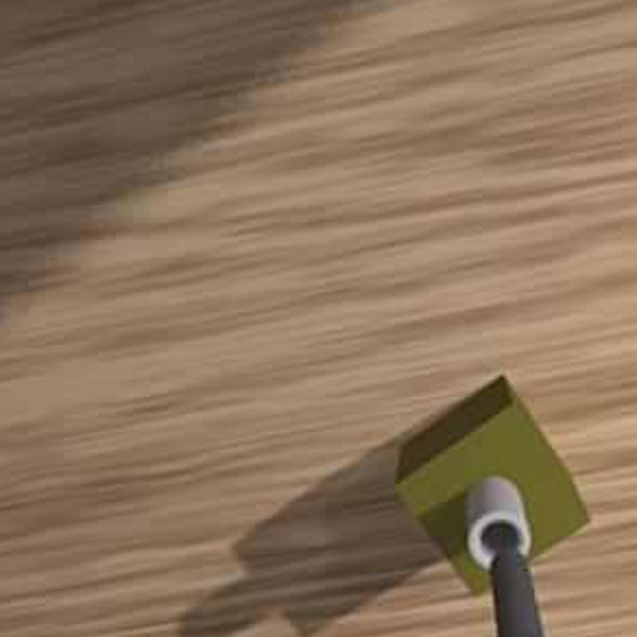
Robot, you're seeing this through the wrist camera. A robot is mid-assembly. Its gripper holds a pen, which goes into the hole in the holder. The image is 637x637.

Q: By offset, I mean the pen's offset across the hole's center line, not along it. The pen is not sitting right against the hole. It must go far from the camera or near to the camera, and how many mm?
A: Far from the camera, by 4.2 mm.

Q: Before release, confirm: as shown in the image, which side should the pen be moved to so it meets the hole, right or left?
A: Left

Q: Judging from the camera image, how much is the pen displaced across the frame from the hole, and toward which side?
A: 1.6 mm toward the right
